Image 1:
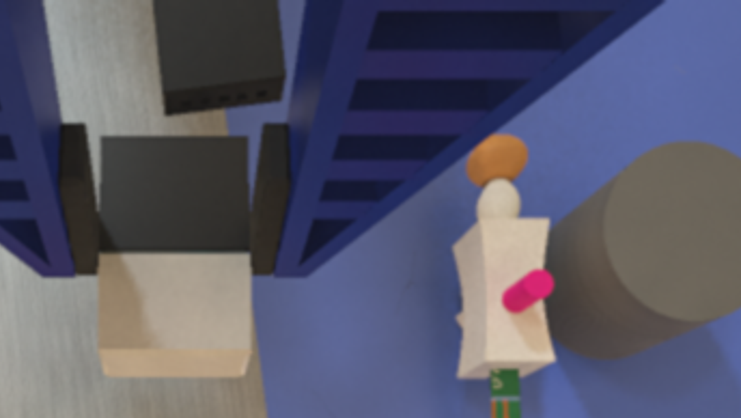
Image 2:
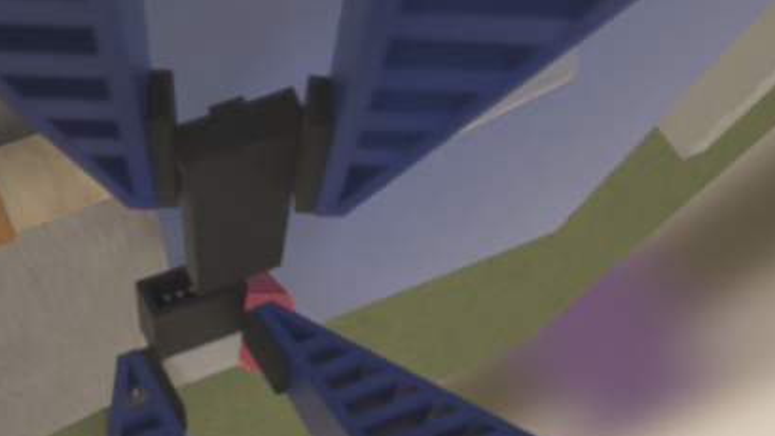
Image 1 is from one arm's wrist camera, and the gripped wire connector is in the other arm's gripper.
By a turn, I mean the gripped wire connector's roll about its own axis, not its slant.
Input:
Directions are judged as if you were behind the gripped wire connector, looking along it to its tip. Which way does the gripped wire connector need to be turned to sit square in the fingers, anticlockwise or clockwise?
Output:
Clockwise
